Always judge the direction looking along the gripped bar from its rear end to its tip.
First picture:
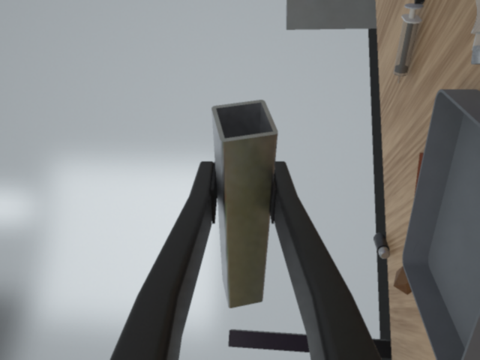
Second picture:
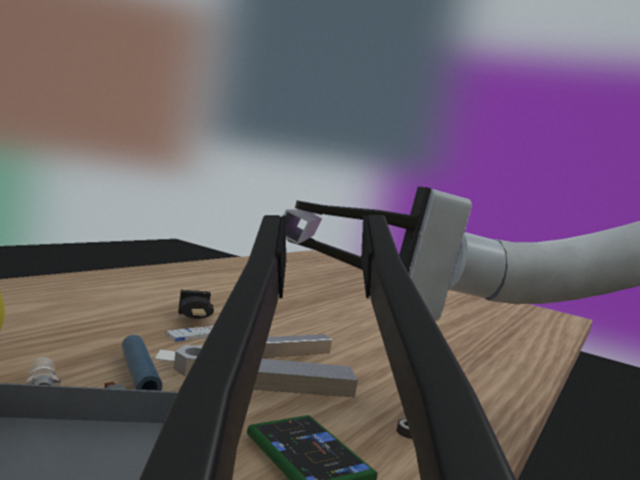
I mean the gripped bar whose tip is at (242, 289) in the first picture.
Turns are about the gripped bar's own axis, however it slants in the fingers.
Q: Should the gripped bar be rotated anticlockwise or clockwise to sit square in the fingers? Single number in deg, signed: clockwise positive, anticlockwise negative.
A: 12.3
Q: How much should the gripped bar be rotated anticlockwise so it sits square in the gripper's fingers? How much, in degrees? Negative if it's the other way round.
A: -12.3
